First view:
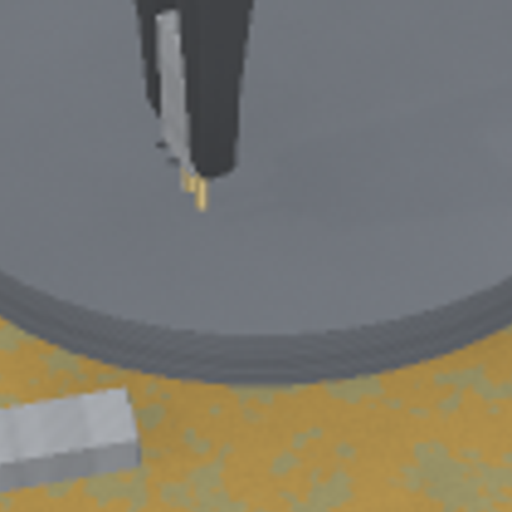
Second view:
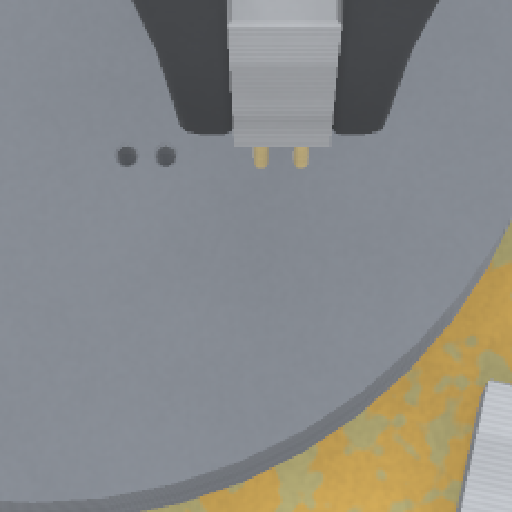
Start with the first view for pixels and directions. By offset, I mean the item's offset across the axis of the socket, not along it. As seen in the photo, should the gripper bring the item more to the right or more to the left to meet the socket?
It should bring it more to the left.

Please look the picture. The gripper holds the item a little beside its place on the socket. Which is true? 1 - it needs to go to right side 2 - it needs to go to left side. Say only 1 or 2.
2

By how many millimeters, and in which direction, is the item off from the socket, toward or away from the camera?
11.9 mm toward the camera
